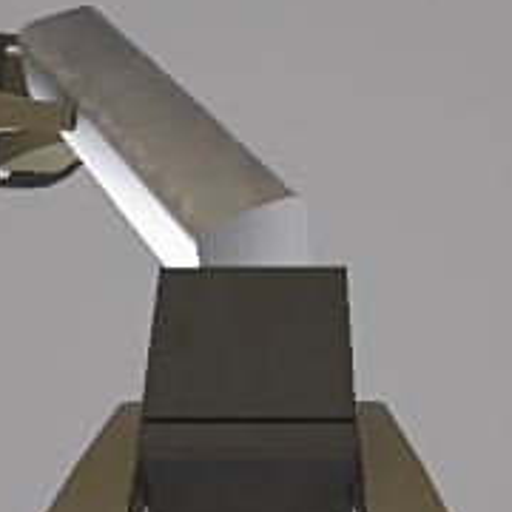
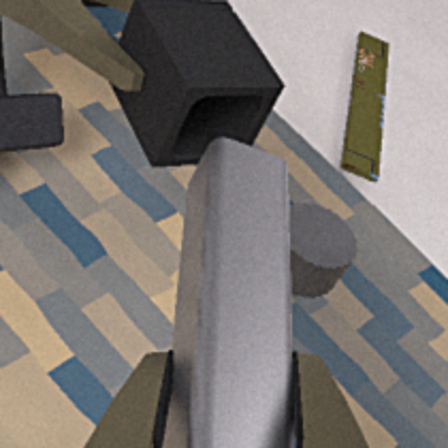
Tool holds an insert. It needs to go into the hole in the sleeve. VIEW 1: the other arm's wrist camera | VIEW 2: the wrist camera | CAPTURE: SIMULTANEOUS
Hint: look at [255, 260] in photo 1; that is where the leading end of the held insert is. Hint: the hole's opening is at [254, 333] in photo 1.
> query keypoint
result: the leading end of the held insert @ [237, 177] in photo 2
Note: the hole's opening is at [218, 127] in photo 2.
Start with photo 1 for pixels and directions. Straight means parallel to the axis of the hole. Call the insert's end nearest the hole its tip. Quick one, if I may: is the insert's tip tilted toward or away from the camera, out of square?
Toward
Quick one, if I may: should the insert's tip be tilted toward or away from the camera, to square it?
Away
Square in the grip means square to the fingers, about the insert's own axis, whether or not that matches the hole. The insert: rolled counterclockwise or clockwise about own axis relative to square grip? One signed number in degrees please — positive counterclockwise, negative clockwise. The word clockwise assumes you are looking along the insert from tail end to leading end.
-25
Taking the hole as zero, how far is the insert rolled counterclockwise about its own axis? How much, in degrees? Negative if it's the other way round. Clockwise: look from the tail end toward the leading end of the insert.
-3
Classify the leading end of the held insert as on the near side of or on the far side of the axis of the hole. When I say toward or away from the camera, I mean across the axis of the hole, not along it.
Near side
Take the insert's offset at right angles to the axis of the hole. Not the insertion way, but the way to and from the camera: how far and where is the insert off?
3.3 mm too close to the camera
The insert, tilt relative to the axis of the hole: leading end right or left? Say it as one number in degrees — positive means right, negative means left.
28
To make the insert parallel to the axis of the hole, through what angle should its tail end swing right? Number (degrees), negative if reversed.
28
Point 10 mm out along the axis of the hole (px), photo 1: [255, 293]
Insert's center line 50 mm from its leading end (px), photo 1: [142, 137]
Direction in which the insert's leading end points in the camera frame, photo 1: [0.48, 0.61, -0.63]
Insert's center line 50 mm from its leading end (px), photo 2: [231, 331]
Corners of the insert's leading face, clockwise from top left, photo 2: [214, 133], [293, 162], [257, 218], [182, 193]
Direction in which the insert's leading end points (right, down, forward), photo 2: [0.01, -0.81, 0.59]
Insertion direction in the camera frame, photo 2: [-0.42, -0.84, 0.34]
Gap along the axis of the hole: 14.8 mm
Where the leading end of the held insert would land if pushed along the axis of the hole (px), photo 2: [213, 136]
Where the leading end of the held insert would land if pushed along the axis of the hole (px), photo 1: [253, 318]
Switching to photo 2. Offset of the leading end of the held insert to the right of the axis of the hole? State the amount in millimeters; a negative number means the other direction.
-2.2
